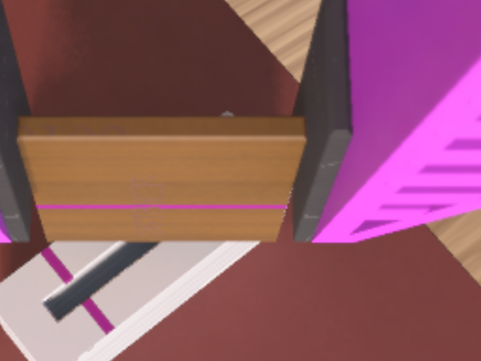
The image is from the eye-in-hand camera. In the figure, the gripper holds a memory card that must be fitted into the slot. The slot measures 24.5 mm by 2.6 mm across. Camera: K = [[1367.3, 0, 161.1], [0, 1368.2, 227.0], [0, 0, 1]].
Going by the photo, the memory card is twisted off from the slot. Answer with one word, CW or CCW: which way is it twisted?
CW

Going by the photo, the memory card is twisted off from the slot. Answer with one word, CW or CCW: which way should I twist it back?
CCW

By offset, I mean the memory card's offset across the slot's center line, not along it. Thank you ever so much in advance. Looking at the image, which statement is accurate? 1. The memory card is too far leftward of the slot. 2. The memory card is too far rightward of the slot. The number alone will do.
2

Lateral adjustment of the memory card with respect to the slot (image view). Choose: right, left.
Left

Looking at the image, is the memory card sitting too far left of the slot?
No
